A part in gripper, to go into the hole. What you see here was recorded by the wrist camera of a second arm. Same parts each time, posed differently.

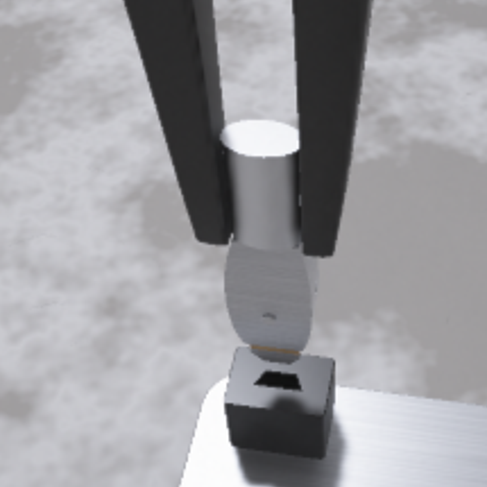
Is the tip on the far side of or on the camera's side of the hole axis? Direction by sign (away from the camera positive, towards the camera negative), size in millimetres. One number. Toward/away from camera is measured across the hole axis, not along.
0
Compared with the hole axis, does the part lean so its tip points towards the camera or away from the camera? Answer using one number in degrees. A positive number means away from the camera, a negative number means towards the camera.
0
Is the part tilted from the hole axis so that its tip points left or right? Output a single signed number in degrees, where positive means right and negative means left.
0
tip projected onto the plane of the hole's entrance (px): (279,380)

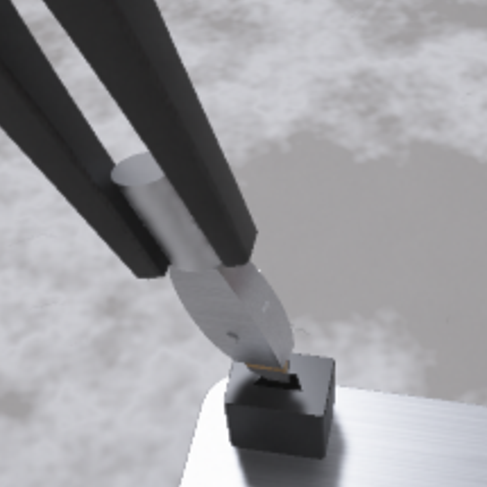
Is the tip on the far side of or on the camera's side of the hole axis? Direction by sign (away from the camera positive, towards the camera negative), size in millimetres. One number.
0
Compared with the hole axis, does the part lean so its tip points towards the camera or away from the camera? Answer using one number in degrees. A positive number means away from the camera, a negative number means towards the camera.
-7
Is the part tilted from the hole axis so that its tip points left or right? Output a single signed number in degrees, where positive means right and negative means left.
20
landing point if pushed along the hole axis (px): (280,380)
